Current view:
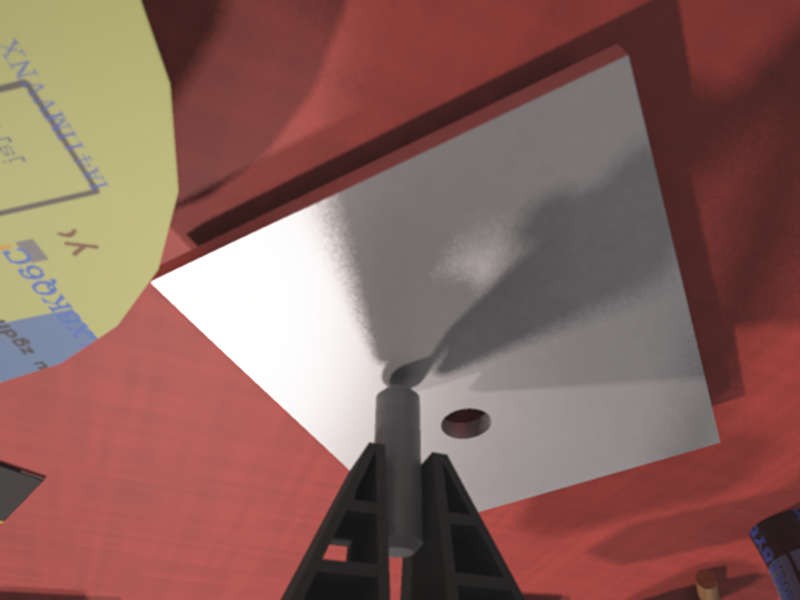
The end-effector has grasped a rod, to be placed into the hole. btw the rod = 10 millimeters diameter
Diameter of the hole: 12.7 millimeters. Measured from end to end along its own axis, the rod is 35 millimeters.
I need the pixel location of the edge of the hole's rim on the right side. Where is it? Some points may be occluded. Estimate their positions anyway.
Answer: [491, 421]
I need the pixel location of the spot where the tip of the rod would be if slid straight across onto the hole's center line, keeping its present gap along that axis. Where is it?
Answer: [467, 431]
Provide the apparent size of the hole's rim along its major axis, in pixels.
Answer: 51 px
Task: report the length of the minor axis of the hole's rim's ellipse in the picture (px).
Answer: 30 px
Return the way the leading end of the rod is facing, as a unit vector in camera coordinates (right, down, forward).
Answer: [0.01, -0.77, 0.63]
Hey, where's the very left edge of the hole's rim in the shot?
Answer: [440, 426]
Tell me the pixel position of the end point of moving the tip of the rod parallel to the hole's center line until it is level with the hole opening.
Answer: [397, 384]
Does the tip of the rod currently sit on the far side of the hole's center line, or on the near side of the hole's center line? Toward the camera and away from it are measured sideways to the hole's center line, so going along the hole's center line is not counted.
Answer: near side
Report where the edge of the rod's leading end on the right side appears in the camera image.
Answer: [412, 391]
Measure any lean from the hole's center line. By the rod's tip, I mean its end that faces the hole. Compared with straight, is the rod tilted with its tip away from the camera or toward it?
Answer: It's tilted with its tip toward the camera.
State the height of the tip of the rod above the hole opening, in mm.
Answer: 2.3 mm
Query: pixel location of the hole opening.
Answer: [466, 424]
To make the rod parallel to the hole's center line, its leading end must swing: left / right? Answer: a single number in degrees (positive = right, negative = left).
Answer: -4
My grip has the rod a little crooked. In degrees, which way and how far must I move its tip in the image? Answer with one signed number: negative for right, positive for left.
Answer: 4°
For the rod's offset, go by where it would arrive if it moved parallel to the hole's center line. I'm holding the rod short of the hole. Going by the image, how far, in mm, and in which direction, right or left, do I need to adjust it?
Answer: 15.2 mm, right
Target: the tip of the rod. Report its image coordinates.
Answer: [398, 391]
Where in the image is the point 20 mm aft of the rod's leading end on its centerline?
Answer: [397, 476]
